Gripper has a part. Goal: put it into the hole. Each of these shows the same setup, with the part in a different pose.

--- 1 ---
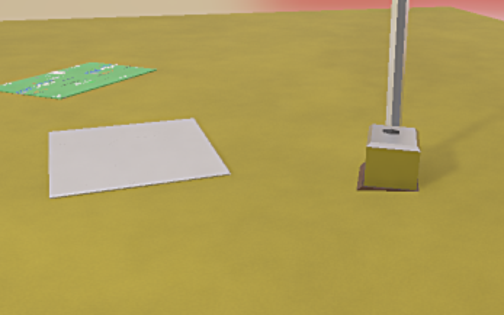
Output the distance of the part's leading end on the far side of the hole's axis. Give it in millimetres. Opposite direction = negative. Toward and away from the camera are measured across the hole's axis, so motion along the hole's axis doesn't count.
4

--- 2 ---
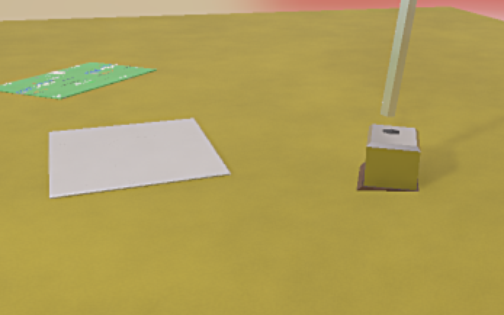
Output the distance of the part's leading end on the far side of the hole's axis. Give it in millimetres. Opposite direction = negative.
1

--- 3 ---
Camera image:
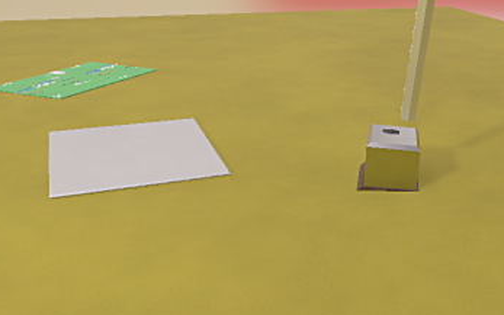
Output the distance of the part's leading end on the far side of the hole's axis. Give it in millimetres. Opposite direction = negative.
1

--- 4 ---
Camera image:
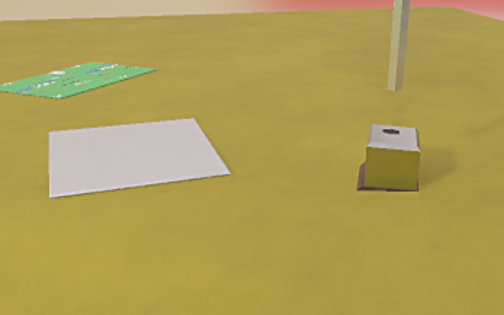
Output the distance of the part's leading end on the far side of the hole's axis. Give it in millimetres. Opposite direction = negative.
0

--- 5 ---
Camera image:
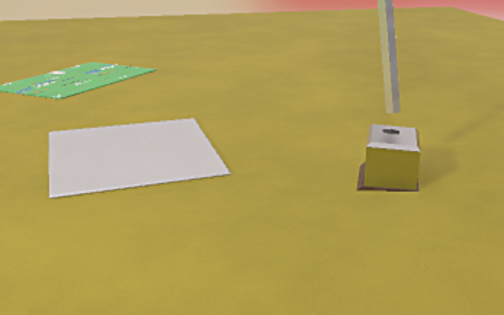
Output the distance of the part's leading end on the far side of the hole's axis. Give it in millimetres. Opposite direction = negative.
8

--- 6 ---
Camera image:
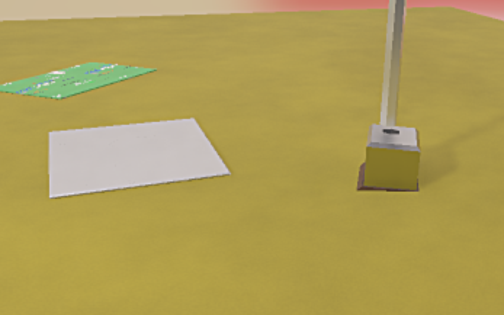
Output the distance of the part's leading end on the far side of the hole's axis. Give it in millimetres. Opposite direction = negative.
0

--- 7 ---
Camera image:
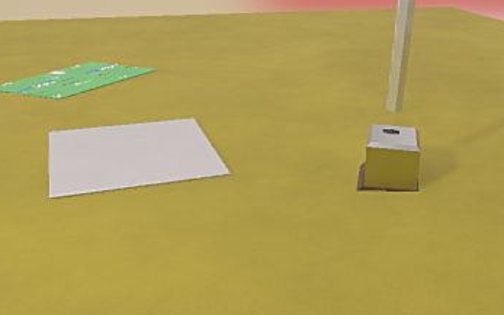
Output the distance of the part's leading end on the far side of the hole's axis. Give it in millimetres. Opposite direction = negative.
-4

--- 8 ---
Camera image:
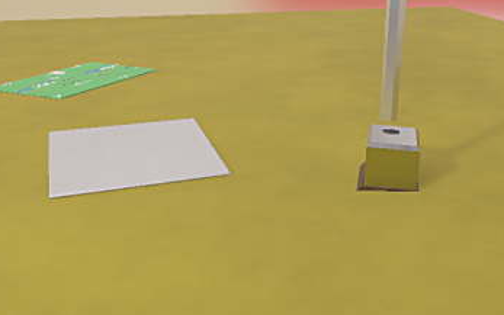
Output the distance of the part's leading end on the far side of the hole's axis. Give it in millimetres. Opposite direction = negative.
-13
